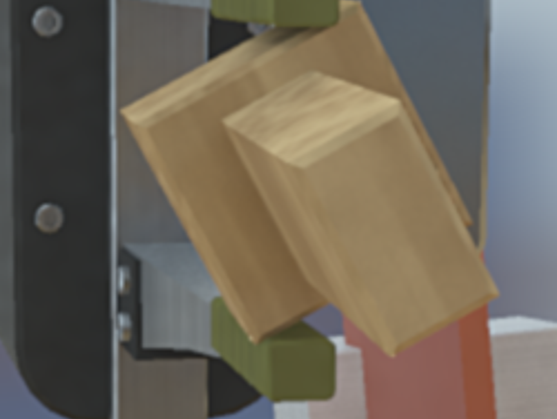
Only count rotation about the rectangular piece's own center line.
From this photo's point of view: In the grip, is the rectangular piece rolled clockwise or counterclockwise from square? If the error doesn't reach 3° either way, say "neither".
counterclockwise
